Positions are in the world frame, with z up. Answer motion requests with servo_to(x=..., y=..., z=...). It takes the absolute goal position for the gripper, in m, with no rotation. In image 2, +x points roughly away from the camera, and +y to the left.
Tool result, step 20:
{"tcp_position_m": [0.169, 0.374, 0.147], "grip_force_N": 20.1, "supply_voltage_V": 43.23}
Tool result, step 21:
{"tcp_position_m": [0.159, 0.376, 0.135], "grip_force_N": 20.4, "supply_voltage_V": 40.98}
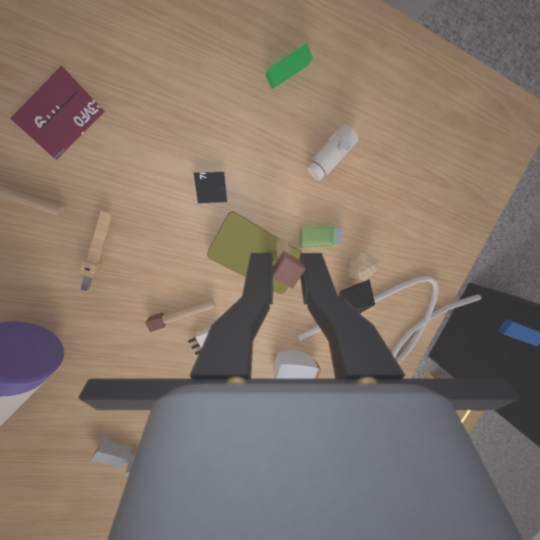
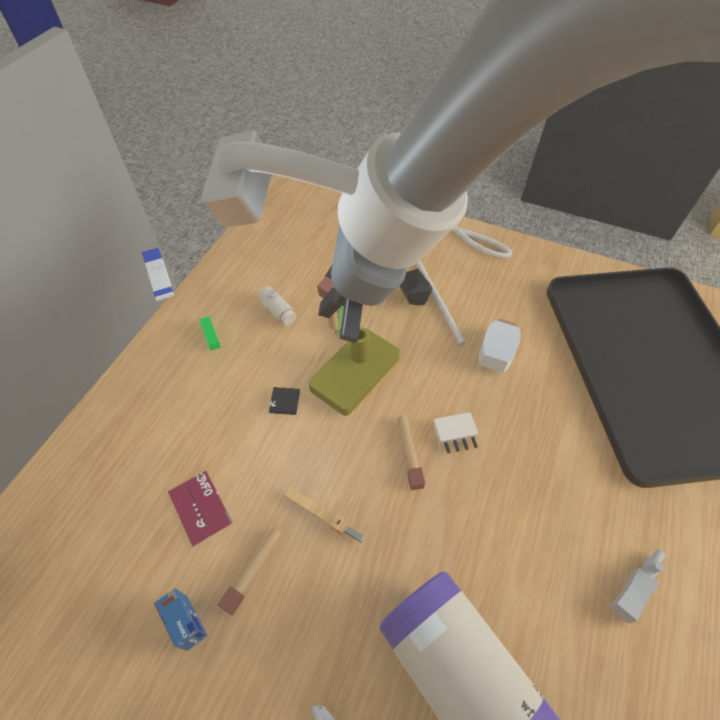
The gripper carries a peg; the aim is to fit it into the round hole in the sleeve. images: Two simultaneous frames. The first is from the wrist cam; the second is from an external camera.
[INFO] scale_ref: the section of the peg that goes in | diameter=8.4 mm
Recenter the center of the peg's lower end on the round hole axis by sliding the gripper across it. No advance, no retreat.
servo_to(x=0.158, y=0.353, z=0.135)

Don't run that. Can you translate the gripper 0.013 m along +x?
servo_to(x=0.172, y=0.376, z=0.135)
